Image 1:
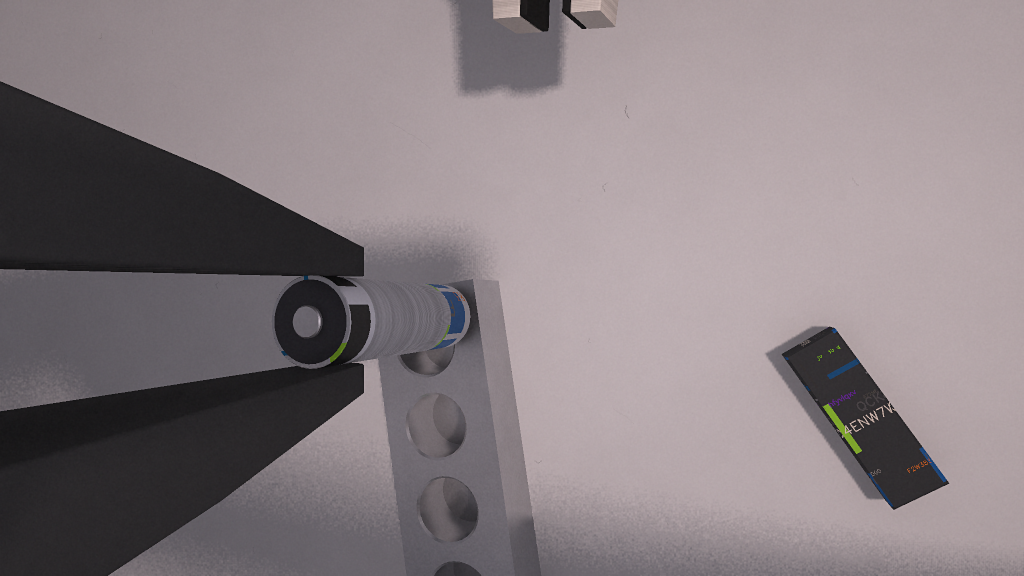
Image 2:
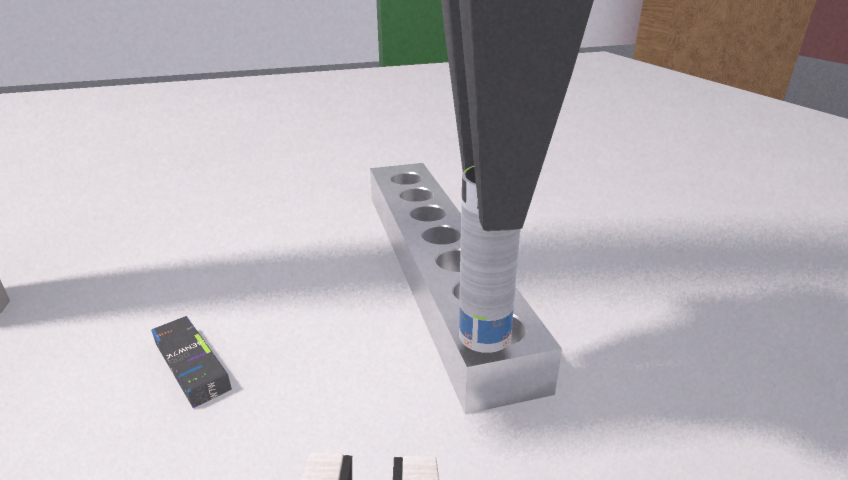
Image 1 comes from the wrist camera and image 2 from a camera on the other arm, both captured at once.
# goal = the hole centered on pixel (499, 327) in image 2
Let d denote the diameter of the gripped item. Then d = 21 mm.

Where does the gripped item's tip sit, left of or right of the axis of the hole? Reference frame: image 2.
Left

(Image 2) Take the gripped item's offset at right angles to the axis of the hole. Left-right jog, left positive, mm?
-5.8 mm

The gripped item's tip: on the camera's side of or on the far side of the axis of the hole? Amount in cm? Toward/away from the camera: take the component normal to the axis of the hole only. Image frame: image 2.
Camera's side, 1.18 cm

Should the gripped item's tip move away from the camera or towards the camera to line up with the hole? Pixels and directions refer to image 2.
Away
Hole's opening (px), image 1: (424, 343)
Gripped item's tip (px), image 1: (441, 316)
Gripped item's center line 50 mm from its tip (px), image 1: (359, 319)
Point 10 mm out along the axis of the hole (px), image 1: (410, 346)
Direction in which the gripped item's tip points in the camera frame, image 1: [0.31, 0.03, 0.95]
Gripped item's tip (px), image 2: (484, 335)
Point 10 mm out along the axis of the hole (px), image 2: (501, 308)
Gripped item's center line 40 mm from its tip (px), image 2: (489, 250)
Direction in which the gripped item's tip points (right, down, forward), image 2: [0.02, 0.86, 0.50]
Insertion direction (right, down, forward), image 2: [0.01, 0.87, 0.49]
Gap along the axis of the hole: 0.44 cm
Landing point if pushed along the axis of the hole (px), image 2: (484, 343)
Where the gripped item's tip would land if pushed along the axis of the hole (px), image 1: (447, 315)

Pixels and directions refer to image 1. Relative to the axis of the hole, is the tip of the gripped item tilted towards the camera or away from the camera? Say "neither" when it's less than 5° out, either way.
neither
